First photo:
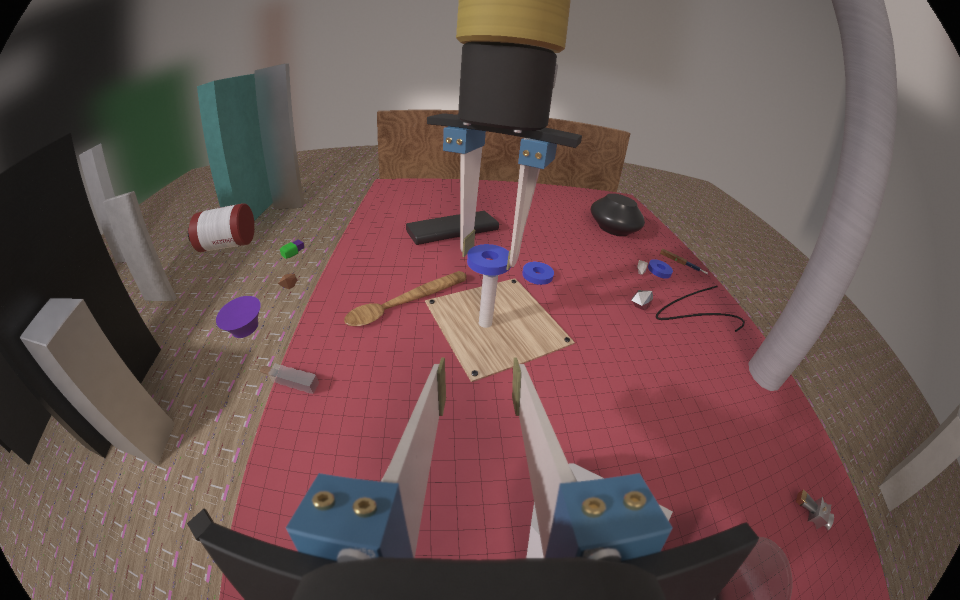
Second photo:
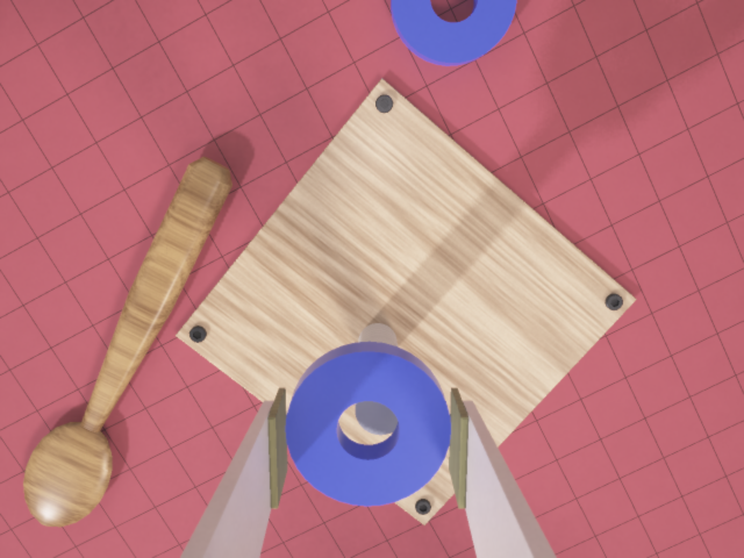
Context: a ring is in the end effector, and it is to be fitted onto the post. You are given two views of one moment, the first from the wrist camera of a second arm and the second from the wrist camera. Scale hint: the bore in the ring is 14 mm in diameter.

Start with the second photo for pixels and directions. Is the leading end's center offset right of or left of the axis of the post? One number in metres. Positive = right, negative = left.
-0.0031
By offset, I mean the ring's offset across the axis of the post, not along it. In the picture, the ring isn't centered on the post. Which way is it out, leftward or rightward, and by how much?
Leftward, 3.1 mm
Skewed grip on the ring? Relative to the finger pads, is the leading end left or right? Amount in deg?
0 degrees
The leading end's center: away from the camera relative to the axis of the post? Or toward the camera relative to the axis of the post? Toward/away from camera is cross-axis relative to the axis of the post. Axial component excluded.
Toward
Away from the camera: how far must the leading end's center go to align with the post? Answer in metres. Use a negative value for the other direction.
0.0020
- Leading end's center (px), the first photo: (489, 263)
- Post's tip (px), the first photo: (490, 272)
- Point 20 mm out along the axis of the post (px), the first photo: (493, 252)
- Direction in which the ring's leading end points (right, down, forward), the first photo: [-0.07, 0.77, 0.63]
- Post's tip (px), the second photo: (380, 410)
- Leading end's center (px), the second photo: (368, 416)
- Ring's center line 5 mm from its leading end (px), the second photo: (368, 425)
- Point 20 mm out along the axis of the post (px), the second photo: (382, 448)
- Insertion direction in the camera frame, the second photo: [0.00, -0.20, 0.98]
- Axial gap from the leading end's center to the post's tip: 0.0077 m
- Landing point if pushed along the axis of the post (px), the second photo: (368, 403)
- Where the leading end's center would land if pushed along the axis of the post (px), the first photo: (488, 270)
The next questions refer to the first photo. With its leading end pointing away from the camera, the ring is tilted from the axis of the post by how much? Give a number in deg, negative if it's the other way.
0
